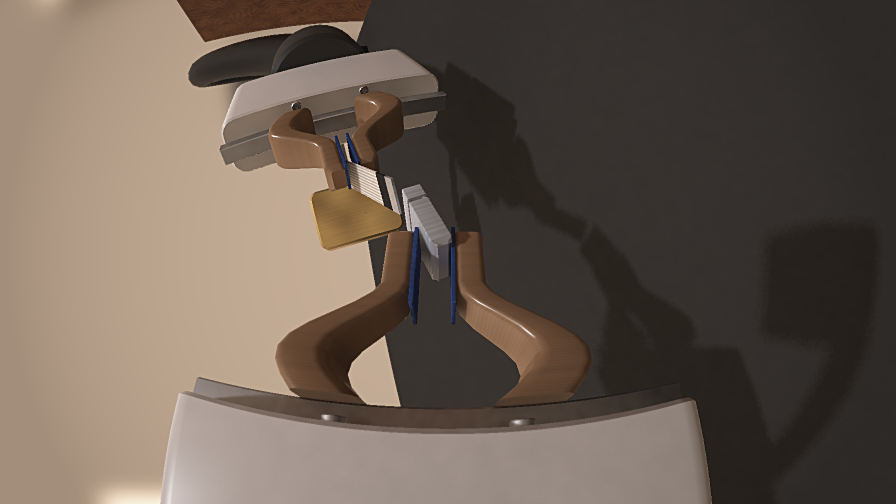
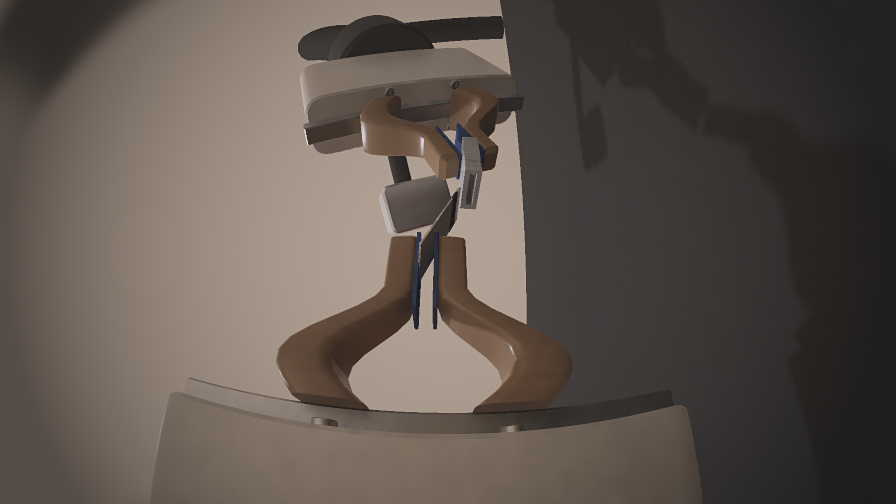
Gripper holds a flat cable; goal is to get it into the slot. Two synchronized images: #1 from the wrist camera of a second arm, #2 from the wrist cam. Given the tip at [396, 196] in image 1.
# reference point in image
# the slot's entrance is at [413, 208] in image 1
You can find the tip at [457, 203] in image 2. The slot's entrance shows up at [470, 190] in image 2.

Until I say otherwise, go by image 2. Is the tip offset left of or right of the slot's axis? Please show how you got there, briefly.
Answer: Tip at [457, 203], slot at [470, 190]
Gap along the axis ≈ 2.8 mm
Pushed straight in, it lands at [457, 198]
Its miss has a component of 13.8 px left
Scale that way ≈ 2.78 px/mm
Offset = 13.8 / 2.78 = 5.0 mm
Answer: left
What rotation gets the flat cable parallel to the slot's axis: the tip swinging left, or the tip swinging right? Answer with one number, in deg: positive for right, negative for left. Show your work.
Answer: Tip at [457, 203]
30 mm back along its center line: [430, 246]
If it were straight, that would be at [459, 271]
The difference has a component of 26.4 px left
At about 3.48 px/mm, that's 26.4 / 3.48 = 7.6 mm
Its tail end leans asin(7.6 / 30) = 15° that way, so its tip points right
Answer: -15
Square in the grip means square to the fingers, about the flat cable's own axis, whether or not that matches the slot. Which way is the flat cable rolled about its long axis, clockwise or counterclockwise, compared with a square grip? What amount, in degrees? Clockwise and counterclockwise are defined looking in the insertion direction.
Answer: clockwise, 4 degrees
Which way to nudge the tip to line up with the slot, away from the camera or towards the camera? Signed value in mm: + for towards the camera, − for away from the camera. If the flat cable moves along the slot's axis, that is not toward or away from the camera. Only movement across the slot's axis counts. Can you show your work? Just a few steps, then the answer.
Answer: Image 2: tip at [457, 203], slot at [470, 190]
Image 1: tip at [396, 196], slot at [413, 208]
Let g be the gap along the axis, d the offset away from image 2's camera, and s the offset to the right in image 2
s ≈ -5.0 mm
In image 2 it looks 4.4 mm out along the axis: 0.63 g + 0.77 d + 0.03 s = 4.4
In image 1 it looks -2.9 mm across the axis (right is positive): 0.42 d + 0.91 s = -2.9
Solving: g = 2.4 mm, d = 3.9 mm
Answer: 3.9
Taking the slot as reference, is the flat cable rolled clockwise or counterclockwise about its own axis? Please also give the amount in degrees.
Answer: counterclockwise, 1 degree
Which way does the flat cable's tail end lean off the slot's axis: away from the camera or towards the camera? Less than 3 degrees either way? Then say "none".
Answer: towards
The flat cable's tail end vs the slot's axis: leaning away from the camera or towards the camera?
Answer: towards
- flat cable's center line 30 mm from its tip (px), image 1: [355, 177]
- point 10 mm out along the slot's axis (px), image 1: [403, 189]
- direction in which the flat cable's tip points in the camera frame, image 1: [0.65, 0.38, -0.66]
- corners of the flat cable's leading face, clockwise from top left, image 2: [458, 187], [460, 187], [456, 219], [454, 219]
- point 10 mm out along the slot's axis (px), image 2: [472, 209]
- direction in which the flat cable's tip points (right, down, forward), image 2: [0.28, -0.52, 0.81]
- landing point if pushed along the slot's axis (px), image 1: [399, 202]
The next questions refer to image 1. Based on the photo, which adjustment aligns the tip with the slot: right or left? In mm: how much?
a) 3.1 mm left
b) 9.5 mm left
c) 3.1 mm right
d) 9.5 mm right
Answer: c
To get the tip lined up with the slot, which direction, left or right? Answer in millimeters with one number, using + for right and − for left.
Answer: 3.1
